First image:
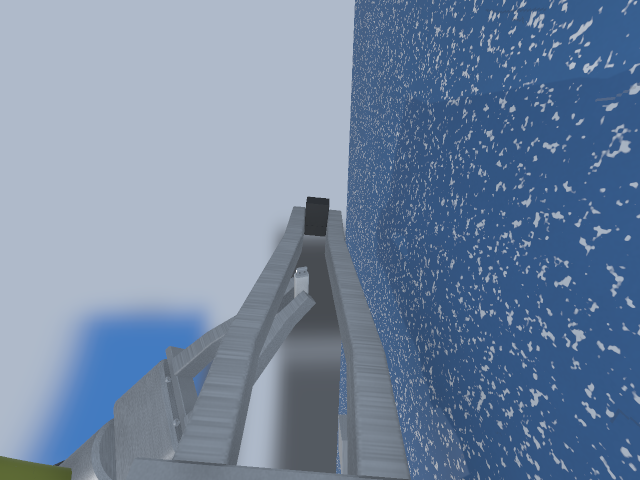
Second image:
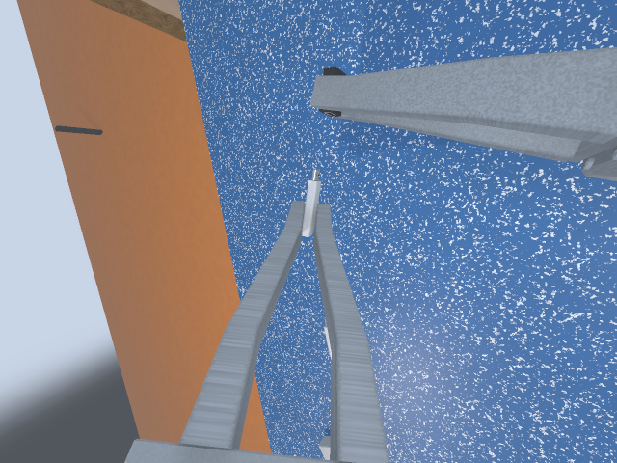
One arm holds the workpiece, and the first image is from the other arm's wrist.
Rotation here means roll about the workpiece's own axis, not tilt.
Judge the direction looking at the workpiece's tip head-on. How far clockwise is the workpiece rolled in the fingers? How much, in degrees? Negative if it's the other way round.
17
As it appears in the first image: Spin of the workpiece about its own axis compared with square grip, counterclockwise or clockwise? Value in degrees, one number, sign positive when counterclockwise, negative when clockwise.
-17
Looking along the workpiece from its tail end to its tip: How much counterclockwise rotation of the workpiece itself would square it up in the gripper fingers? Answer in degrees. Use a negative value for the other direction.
-17
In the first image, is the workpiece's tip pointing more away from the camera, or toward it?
Toward
